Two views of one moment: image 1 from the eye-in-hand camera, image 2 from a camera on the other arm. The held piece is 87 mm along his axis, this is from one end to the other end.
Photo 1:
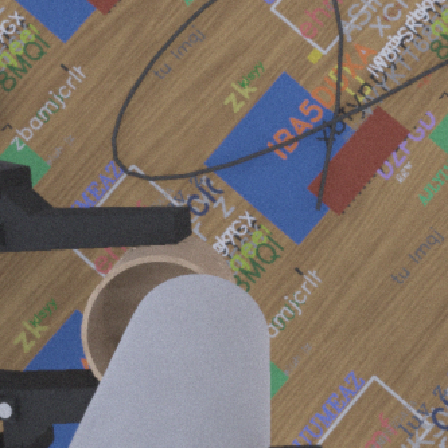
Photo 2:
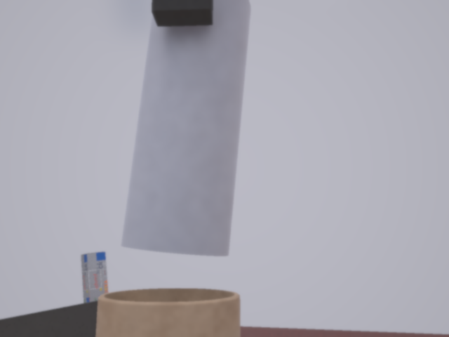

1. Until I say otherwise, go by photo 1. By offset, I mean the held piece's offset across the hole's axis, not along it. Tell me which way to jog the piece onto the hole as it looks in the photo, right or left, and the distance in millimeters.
Left, 10.3 millimeters
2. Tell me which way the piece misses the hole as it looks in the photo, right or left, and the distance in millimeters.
Right, 10.3 millimeters
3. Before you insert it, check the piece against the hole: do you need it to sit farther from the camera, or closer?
Farther
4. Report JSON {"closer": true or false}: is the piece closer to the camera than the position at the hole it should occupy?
{"closer": true}
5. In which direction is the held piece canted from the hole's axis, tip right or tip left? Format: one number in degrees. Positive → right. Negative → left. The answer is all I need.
0
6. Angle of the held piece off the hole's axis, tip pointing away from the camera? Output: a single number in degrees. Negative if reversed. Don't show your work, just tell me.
-6
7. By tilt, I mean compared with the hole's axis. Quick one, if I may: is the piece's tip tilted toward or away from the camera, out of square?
Toward
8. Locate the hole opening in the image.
(158, 332)
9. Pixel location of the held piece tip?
(198, 343)
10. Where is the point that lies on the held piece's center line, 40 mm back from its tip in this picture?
(179, 425)
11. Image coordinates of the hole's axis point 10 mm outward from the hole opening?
(154, 344)
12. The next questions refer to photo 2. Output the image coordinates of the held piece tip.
(175, 250)
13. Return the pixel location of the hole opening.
(170, 294)
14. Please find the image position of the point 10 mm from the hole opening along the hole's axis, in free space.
(171, 258)
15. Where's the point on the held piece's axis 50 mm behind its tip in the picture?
(192, 102)
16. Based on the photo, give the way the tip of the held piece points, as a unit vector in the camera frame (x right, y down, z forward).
[-0.09, 0.98, -0.16]
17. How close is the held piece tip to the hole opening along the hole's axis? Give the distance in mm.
12.5 mm
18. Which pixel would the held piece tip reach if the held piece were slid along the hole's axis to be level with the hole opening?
(174, 290)
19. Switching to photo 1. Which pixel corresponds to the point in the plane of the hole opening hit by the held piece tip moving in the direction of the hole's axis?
(201, 328)
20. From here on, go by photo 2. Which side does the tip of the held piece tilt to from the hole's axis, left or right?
left
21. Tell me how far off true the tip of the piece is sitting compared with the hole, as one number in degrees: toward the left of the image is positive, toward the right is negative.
5°
